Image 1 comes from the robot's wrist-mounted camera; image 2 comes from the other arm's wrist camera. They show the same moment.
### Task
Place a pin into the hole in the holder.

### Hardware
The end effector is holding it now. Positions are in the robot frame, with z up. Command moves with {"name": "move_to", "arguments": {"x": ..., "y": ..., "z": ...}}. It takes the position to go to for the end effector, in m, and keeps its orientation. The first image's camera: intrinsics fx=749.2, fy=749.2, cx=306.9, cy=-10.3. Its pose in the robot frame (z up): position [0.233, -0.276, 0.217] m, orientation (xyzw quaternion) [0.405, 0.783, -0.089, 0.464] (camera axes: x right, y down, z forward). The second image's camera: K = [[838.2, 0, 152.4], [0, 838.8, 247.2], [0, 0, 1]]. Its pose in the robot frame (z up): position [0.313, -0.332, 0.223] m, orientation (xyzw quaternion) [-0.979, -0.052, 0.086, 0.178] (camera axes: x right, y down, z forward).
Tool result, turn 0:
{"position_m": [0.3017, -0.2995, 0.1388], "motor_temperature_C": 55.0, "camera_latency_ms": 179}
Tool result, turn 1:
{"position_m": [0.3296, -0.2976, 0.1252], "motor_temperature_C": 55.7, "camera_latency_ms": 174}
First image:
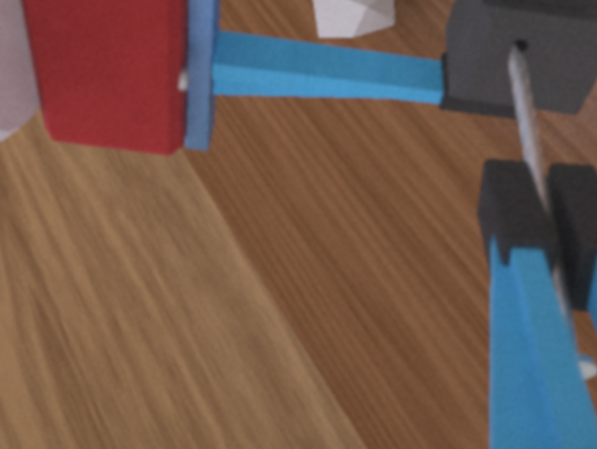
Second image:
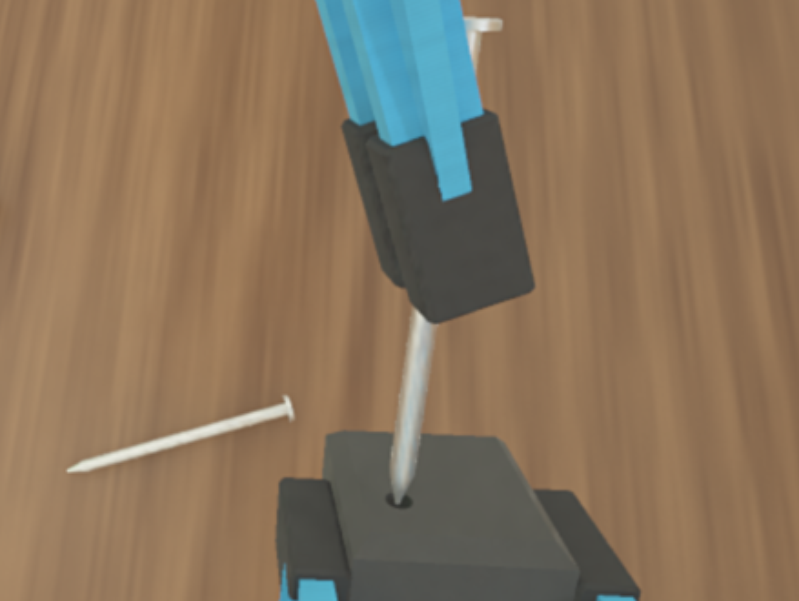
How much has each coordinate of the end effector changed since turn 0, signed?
[0.0279, 0.0019, -0.0136]
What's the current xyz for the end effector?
[0.3296, -0.2976, 0.1252]
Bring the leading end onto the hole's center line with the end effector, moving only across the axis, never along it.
{"name": "move_to", "arguments": {"x": 0.3300, "y": -0.2967, "z": 0.1241}}
